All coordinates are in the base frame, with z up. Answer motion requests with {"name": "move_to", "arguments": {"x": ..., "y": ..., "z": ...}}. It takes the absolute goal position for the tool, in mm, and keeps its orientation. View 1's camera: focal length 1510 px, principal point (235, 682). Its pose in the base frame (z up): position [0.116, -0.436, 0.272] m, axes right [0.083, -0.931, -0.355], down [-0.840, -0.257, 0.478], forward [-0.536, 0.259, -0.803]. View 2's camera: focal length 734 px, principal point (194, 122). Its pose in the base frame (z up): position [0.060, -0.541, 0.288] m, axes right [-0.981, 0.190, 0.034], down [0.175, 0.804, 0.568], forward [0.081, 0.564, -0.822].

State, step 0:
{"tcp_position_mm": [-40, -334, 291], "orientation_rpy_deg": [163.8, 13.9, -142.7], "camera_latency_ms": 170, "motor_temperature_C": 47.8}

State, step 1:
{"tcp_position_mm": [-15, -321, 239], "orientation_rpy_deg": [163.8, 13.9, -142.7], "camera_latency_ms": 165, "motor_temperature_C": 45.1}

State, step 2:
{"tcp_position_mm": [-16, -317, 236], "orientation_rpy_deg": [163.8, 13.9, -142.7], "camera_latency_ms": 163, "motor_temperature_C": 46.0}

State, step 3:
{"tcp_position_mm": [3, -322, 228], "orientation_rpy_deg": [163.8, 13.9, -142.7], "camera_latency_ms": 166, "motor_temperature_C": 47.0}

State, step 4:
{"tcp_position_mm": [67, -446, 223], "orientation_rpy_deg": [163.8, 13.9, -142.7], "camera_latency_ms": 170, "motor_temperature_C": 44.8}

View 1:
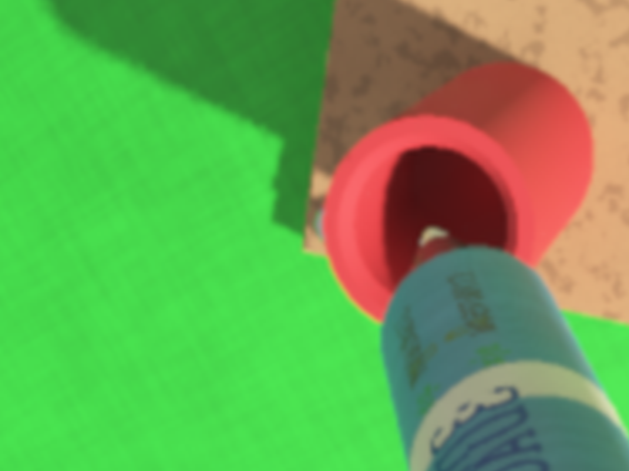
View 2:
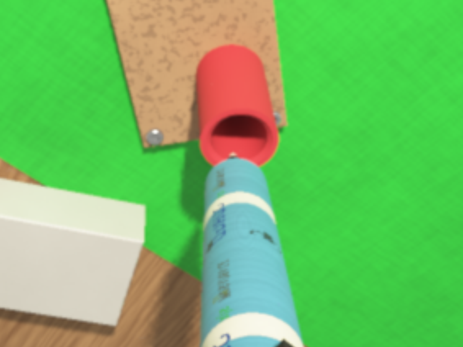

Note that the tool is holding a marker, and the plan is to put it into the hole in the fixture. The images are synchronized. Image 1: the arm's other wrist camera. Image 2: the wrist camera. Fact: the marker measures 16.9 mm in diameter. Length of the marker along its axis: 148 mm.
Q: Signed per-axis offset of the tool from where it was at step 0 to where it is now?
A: [107, -112, -68]

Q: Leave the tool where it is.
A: {"name": "move_to", "arguments": {"x": 67, "y": -446, "z": 223}}

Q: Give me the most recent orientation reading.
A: [163.8, 13.9, -142.7]
